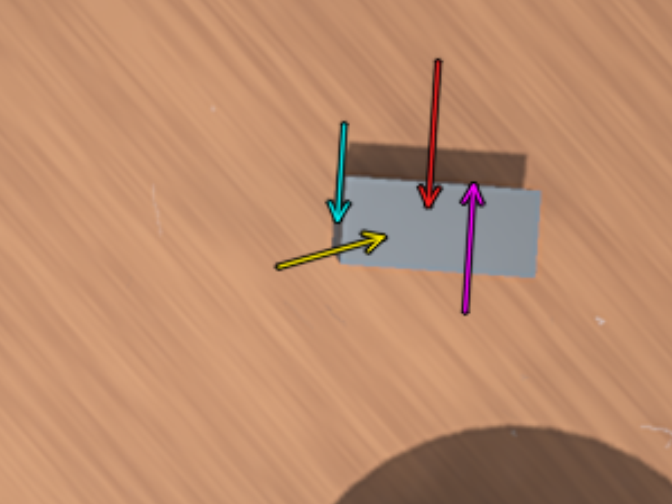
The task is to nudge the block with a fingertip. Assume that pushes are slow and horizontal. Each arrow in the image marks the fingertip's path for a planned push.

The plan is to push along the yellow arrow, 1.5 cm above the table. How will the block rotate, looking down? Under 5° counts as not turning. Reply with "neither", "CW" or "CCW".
neither

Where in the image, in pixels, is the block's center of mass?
[428, 222]

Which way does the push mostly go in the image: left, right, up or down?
right

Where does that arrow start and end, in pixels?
From [278, 266] to [382, 237]
